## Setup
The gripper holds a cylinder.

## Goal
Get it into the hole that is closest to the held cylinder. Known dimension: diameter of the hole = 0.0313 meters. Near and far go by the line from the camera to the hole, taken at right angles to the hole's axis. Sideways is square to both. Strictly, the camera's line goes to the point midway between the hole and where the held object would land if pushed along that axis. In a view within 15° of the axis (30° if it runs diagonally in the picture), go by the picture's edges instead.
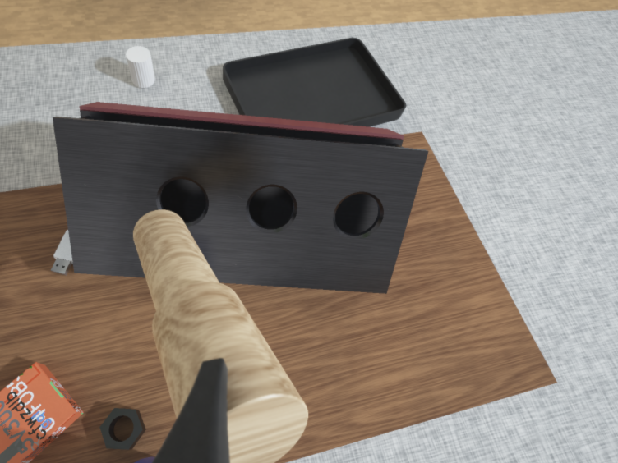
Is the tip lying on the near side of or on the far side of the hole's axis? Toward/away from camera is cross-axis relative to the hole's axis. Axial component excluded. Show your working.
Tip at [160, 233], hole at [182, 202]
Gap along the axis ≈ 48.6 mm
Pushed straight in, it lands at [174, 205]
Its miss has a component of 6.5 px to the far side
Scale that way ≈ 1.38 px/mm
Offset = 6.5 / 1.38 = 4.7 mm
Final answer: Far side
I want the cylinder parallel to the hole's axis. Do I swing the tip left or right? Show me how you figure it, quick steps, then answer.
Tip at [160, 233]
50 mm back along its center line: [181, 282]
If it were straight, that would be at [138, 277]
The difference has a component of 41.5 px right
At about 2.25 px/mm, that's 41.5 / 2.25 = 18.4 mm
Its back end leans asin(18.4 / 50) = 22° that way, so its tip points left
Final answer: Right
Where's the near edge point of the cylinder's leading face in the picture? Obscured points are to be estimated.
[170, 210]
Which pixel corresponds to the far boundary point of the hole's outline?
[173, 221]
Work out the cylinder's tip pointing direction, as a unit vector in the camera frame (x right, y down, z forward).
[-0.39, -0.50, 0.77]
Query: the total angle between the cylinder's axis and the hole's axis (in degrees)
22°
